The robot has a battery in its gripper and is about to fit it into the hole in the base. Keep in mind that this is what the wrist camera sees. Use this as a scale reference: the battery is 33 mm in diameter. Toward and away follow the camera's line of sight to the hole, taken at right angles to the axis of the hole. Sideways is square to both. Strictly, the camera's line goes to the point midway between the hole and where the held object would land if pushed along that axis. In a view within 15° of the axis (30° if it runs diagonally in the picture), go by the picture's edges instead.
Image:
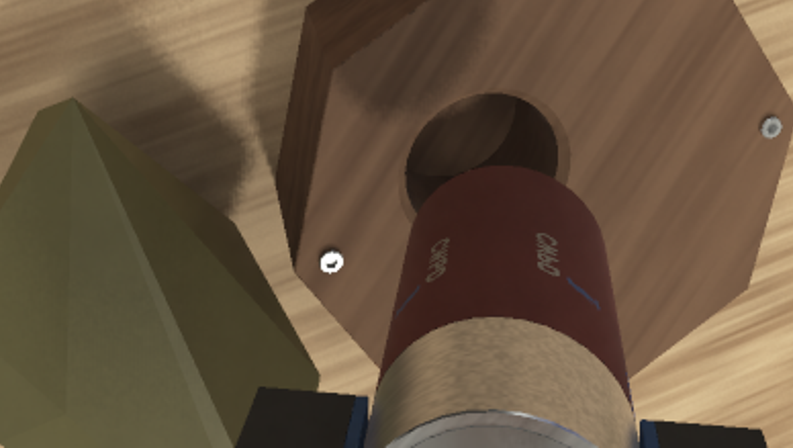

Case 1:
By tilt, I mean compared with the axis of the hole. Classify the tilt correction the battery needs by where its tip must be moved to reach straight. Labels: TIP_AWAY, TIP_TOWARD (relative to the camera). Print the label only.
TIP_TOWARD
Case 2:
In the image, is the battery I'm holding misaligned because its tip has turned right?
Yes
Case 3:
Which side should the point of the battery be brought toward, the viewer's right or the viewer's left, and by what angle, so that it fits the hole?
The viewer's left, 15°
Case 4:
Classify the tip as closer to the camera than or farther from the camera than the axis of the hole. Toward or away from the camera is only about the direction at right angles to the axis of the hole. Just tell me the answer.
Closer
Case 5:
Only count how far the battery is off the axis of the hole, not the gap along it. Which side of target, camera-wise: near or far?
Near.
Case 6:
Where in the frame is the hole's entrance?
(485, 172)
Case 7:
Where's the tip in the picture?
(505, 257)
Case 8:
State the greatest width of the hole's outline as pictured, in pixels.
162 px
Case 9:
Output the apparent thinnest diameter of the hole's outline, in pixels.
138 px
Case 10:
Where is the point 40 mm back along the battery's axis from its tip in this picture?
(502, 419)
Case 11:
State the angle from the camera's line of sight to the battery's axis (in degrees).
29°
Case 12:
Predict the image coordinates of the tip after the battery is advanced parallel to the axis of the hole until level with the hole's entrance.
(443, 147)
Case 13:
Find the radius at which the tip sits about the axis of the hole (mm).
11.5 mm
